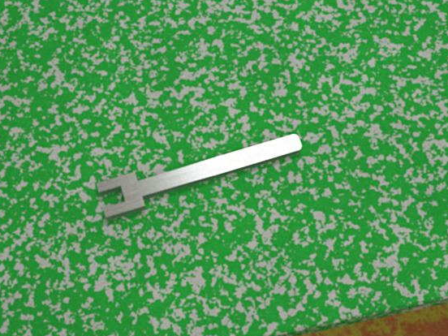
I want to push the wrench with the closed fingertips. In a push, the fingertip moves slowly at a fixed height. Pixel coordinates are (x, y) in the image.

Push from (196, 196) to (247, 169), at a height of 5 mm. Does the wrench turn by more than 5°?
No
